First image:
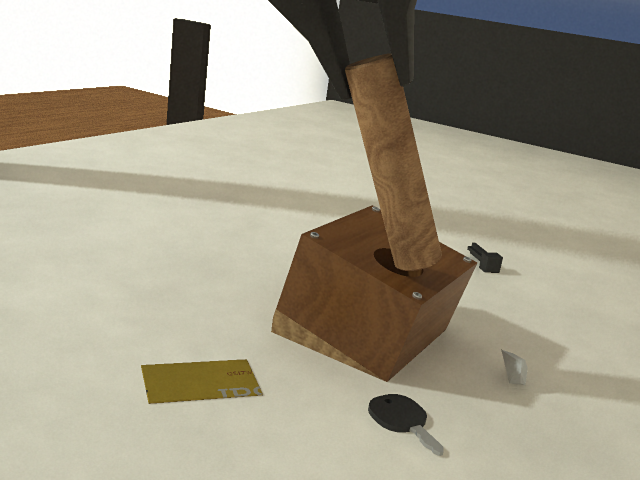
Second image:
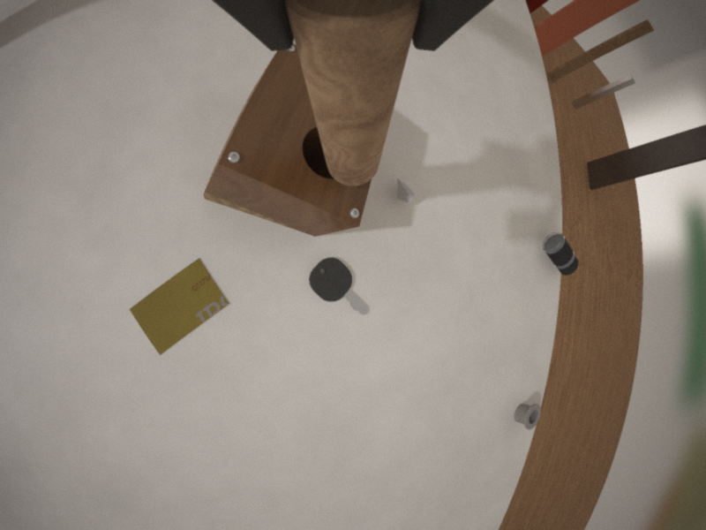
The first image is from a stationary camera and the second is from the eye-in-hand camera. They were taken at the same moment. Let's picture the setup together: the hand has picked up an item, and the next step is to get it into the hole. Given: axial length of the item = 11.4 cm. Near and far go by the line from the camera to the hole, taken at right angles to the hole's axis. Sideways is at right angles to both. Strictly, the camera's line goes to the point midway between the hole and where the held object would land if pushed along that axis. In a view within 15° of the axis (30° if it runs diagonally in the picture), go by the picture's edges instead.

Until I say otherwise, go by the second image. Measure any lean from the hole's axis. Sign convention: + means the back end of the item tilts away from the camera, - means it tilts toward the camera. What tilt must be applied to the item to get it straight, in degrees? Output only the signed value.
+29
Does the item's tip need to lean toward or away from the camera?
It needs to lean toward the camera.
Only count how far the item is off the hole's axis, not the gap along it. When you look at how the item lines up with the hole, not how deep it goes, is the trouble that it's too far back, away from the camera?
Yes
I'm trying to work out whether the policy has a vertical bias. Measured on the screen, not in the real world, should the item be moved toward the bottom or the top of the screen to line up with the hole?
Top
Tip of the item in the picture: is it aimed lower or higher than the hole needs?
lower
